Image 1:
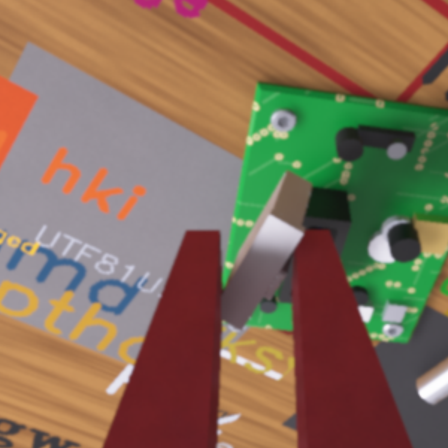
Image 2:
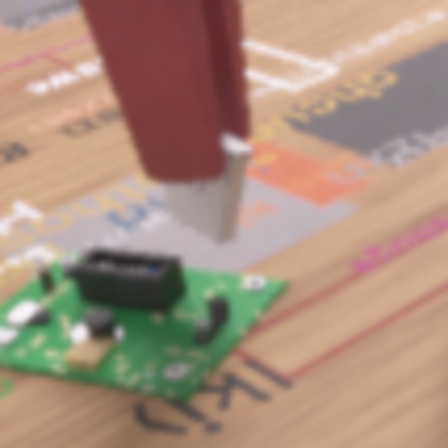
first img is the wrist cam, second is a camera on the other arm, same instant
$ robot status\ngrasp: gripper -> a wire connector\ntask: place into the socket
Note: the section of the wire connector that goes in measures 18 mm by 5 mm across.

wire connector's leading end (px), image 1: (274, 218)
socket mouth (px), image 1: (313, 264)
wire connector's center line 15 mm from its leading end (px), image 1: (261, 258)
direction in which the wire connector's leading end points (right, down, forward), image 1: [0.16, -0.48, 0.86]
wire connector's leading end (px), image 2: (198, 226)
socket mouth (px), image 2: (125, 261)
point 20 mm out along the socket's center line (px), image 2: (103, 175)
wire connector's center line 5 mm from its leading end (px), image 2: (201, 205)
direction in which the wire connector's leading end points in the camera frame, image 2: [-0.19, 0.86, 0.48]
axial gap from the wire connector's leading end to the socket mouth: 4.5 mm
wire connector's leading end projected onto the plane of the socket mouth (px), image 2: (202, 245)
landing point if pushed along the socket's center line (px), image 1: (274, 202)

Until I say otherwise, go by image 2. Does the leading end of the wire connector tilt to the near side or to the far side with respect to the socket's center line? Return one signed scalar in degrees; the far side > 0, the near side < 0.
-1

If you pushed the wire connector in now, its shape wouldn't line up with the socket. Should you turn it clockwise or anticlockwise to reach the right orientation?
Turn it anticlockwise.

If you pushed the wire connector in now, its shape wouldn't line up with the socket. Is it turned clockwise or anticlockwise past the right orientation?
It's turned clockwise past it.

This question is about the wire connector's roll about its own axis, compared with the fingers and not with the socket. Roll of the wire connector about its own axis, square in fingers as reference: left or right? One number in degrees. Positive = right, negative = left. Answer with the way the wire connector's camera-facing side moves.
-28

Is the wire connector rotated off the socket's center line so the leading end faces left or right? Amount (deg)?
18° left

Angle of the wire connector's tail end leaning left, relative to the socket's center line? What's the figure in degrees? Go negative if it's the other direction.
-18
